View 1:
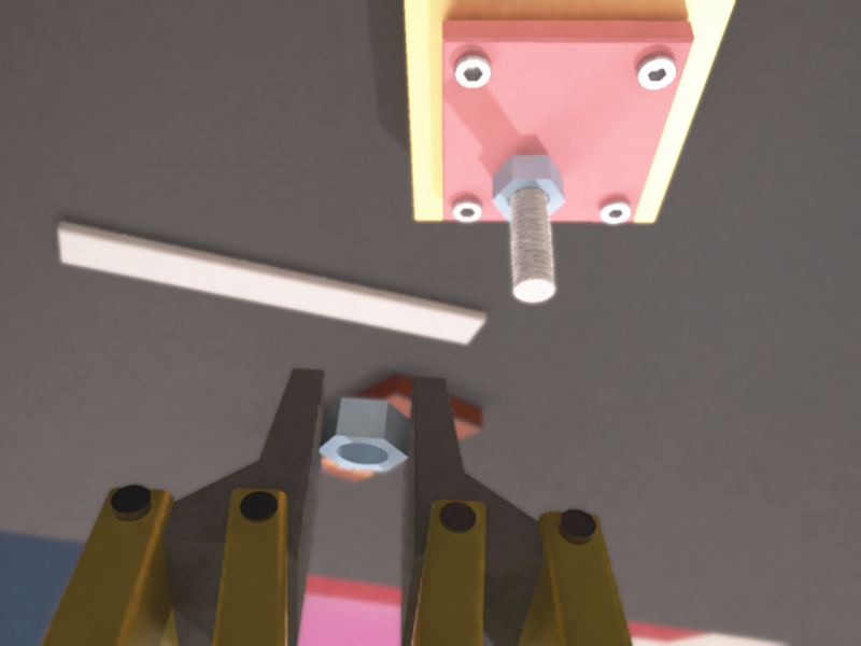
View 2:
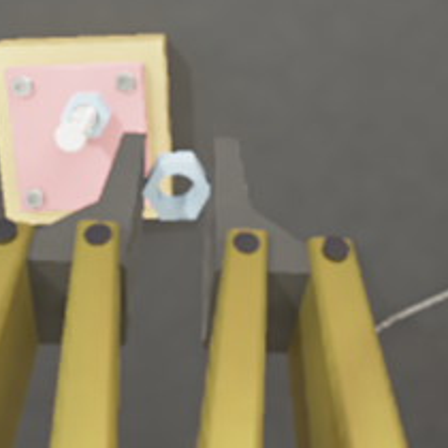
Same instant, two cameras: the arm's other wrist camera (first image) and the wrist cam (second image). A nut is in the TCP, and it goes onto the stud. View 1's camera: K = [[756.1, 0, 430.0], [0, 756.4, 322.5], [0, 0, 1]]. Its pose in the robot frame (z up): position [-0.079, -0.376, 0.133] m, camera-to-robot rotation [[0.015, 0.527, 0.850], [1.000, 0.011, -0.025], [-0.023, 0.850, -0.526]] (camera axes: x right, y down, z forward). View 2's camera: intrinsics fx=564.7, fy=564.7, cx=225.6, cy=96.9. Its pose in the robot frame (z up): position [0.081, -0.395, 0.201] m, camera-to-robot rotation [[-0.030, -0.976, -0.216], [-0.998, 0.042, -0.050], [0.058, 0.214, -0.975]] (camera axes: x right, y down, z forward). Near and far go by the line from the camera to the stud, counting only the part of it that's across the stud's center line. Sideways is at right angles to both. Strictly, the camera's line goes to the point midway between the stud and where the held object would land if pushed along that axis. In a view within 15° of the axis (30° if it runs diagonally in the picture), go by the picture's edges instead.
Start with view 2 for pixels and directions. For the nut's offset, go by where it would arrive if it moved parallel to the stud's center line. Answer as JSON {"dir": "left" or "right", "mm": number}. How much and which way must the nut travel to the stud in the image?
{"dir": "left", "mm": 28}
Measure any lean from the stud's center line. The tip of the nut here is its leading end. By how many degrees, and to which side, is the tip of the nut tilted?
4° to the left
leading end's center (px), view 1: [367, 416]
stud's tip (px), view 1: [534, 291]
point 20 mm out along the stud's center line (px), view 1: [539, 386]
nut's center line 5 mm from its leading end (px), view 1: [363, 443]
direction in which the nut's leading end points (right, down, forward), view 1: [0.08, -0.83, 0.55]
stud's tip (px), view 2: [70, 137]
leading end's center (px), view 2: [176, 179]
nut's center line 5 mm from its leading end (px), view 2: [176, 188]
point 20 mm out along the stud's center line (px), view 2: [52, 162]
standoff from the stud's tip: 27 mm
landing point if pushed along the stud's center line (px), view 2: [179, 143]
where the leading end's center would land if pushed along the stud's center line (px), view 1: [377, 280]
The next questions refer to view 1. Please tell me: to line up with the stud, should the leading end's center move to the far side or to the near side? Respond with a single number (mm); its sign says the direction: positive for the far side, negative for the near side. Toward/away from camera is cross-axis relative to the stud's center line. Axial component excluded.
3
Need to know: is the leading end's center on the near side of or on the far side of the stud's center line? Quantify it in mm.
near side, 3 mm
